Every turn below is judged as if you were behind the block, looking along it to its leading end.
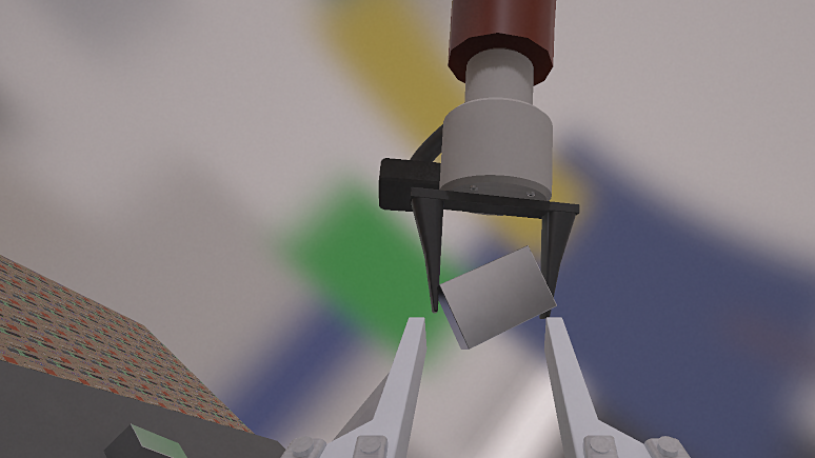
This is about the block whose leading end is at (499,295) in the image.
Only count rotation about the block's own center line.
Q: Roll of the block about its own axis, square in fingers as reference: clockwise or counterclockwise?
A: clockwise
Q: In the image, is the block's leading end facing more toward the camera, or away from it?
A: toward
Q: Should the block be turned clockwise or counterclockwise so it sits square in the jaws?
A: counterclockwise
